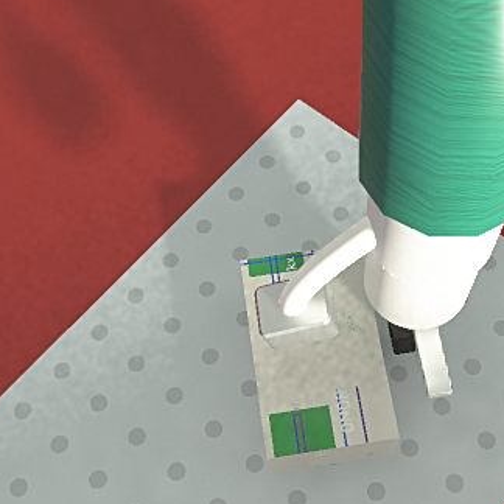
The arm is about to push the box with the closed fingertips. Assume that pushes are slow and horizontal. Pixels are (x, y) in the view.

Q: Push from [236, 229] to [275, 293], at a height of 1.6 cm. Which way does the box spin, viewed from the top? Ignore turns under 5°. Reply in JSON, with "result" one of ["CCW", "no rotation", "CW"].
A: {"result": "no rotation"}

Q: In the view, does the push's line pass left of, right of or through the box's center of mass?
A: Through it
